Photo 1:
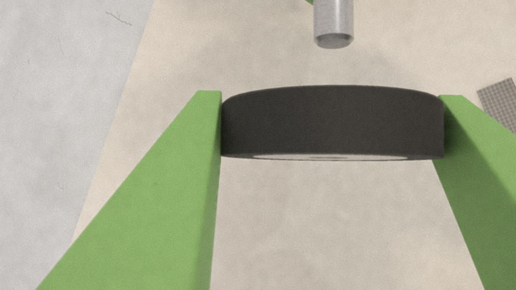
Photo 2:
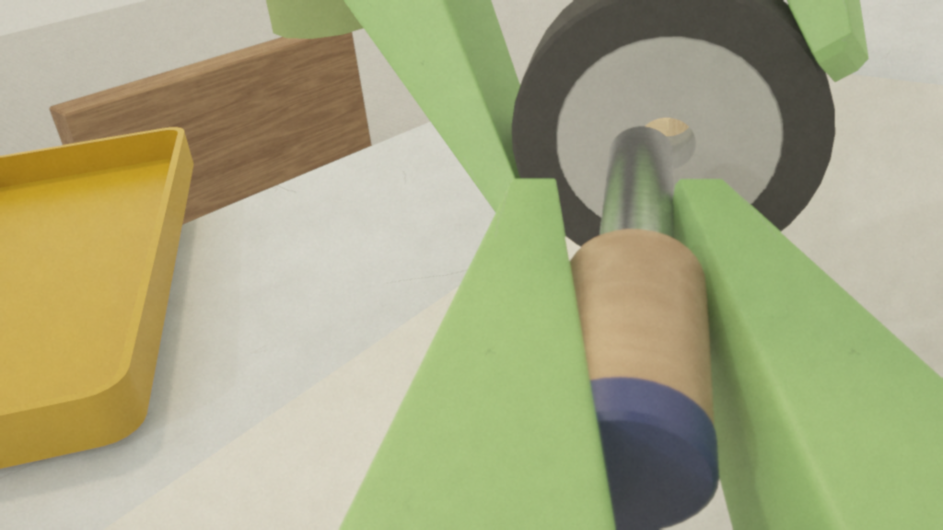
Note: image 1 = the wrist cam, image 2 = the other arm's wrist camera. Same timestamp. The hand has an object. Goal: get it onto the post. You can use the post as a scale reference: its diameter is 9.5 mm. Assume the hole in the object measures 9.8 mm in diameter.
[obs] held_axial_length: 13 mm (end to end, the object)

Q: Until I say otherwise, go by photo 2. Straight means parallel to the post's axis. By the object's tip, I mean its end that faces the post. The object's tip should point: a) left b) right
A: b
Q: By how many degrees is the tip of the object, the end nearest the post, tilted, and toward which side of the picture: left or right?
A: 2° to the left
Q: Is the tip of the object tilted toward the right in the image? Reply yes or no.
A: no
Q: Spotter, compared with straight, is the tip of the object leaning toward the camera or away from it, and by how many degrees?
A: Toward the camera, 2°
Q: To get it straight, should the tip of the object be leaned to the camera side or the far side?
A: Lean it 2° to the far side.
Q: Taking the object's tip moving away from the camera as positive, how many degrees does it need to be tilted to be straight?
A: 2°
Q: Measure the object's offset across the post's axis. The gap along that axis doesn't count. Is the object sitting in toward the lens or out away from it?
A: out
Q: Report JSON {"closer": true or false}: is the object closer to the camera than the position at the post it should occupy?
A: {"closer": false}
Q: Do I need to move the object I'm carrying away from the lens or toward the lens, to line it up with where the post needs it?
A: I need to move it toward the lens.
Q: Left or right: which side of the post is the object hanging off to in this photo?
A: right
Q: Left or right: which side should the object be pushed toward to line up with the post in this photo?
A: left
